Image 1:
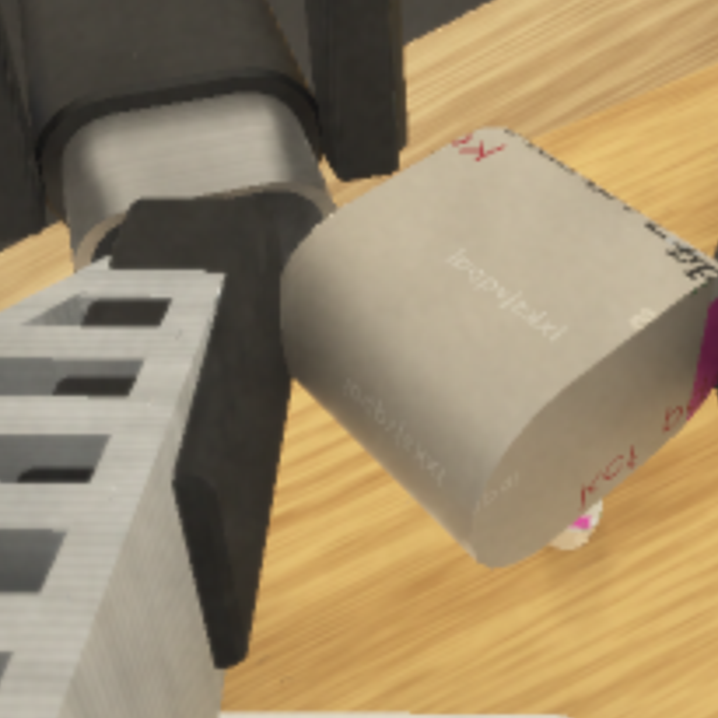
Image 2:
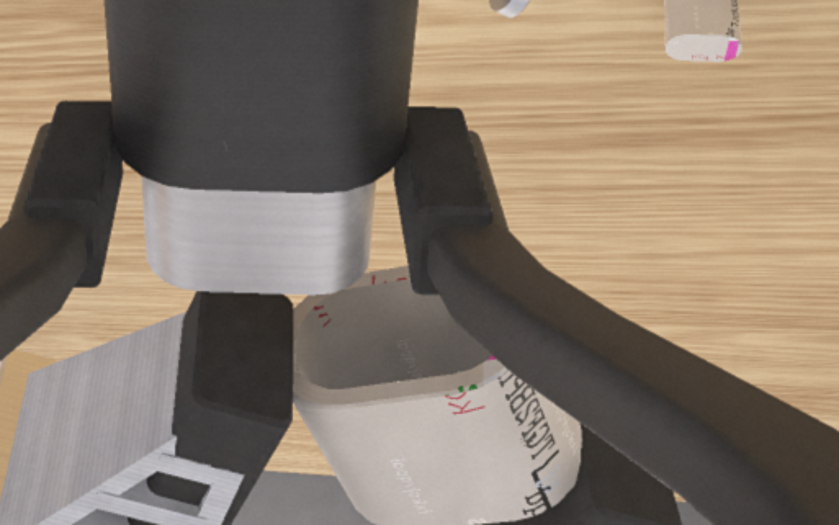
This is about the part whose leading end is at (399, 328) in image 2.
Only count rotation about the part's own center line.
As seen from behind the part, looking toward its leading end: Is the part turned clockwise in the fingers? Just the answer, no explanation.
No
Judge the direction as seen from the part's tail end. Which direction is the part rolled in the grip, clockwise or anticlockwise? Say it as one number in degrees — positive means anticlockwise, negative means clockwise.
4
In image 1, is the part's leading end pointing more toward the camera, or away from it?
Away
